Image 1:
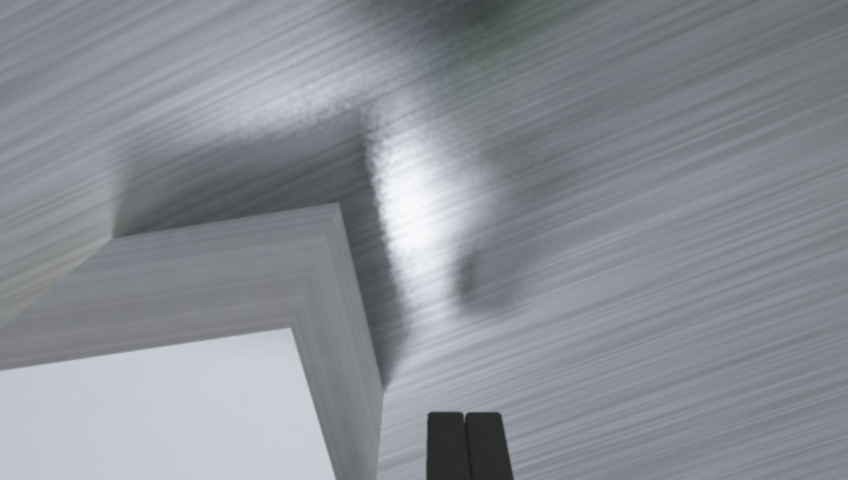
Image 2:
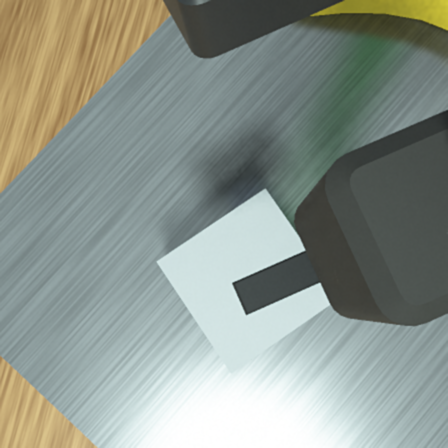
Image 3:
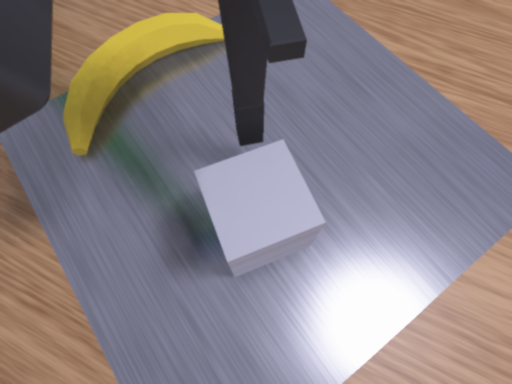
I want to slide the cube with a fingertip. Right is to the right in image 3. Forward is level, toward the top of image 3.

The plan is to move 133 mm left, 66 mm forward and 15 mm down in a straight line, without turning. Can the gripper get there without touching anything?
No.
